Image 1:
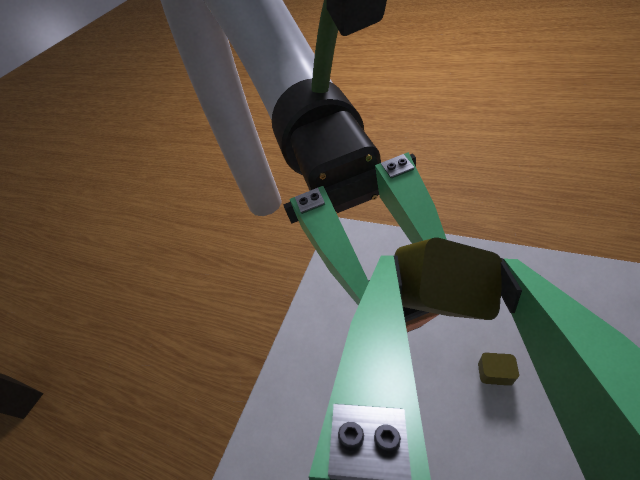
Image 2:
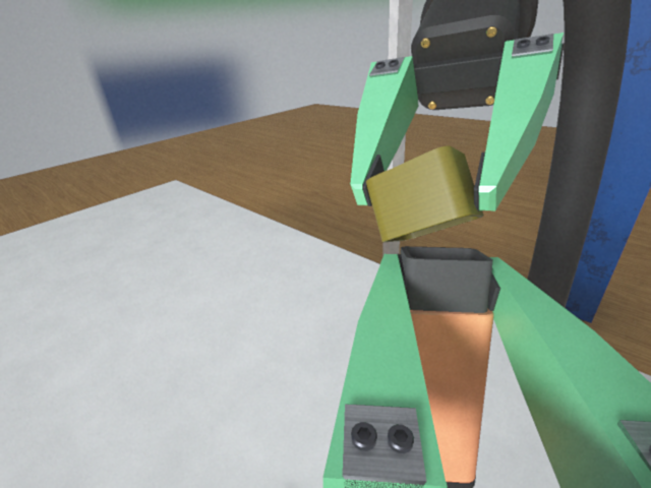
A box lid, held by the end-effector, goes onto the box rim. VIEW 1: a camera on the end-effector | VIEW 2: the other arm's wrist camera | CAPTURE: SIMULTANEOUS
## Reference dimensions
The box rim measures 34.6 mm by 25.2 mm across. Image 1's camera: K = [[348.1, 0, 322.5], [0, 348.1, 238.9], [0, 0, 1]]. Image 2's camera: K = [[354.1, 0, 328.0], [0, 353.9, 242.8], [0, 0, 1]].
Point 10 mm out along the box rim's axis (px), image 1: (416, 285)
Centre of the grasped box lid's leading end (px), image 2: (432, 229)
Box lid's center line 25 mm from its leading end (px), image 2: (416, 174)
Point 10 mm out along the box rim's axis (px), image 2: (445, 230)
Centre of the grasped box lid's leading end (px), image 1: (426, 281)

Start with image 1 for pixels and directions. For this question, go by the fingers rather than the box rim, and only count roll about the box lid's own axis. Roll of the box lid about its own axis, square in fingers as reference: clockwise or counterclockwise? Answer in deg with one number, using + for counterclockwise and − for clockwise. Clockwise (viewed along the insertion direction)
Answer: -9

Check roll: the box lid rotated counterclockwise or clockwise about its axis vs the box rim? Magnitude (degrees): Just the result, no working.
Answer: Clockwise, 31°

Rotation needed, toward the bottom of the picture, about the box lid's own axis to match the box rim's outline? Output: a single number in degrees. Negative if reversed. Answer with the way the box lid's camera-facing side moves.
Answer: 31

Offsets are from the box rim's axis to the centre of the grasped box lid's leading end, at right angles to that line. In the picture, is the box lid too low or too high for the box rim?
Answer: It's too high in the picture.

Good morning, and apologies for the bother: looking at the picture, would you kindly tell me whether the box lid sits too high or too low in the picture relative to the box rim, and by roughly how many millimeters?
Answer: Too high, by 1.7 mm
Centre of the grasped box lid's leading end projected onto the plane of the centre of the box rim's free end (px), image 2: (430, 252)
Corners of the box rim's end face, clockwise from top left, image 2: (399, 246), (474, 248), (496, 261), (407, 258)
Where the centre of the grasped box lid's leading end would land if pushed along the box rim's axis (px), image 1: (423, 285)
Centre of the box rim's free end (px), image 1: (413, 289)

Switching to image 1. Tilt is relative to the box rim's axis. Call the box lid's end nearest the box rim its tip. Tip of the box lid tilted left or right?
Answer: Left

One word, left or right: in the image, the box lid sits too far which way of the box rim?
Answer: right

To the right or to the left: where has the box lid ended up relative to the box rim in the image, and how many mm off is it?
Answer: To the right, 5.1 mm
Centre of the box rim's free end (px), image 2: (443, 253)

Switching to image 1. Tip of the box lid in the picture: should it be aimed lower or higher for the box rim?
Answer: lower

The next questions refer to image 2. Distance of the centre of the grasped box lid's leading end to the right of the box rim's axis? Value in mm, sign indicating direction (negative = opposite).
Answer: -5.3
